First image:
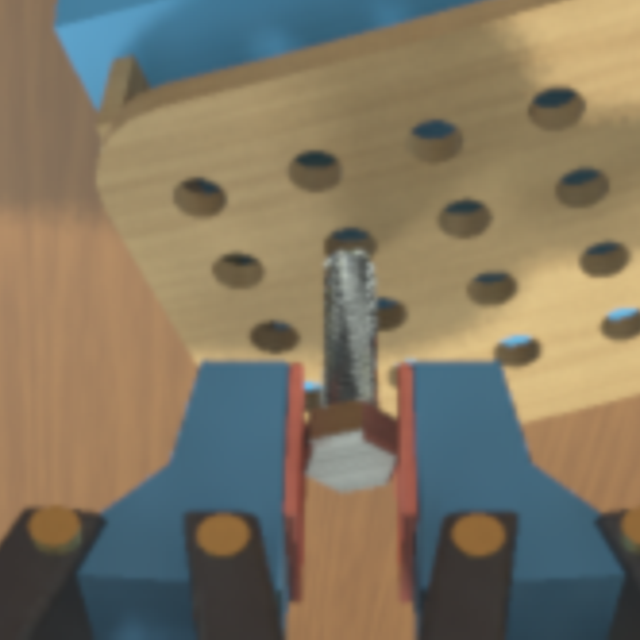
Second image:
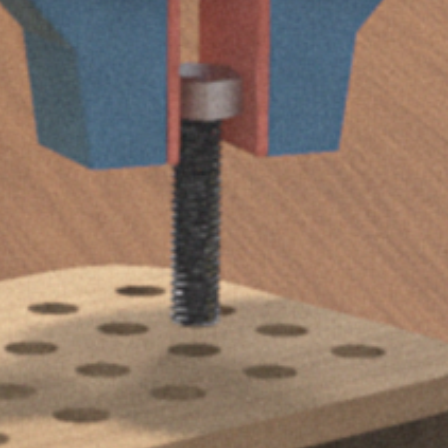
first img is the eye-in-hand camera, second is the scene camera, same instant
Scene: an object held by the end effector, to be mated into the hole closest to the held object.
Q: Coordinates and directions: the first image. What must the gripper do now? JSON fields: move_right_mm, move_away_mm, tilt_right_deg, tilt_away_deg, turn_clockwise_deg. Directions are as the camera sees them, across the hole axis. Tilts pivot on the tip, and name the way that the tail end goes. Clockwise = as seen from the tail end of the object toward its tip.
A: {"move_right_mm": 0.0, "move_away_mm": 0.0, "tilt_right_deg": 0, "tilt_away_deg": 0, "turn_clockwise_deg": 0}

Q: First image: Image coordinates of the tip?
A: (350, 266)

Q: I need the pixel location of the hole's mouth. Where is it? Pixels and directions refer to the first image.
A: (350, 247)

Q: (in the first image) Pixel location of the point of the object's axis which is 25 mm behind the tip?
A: (350, 432)

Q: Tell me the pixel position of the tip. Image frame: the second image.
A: (194, 322)

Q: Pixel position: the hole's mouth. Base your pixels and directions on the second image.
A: (194, 349)

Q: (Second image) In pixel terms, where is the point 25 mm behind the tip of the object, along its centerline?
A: (197, 108)

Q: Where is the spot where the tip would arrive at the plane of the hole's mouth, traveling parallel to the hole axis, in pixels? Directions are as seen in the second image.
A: (194, 349)

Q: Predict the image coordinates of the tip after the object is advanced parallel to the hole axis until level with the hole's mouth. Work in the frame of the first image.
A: (350, 247)
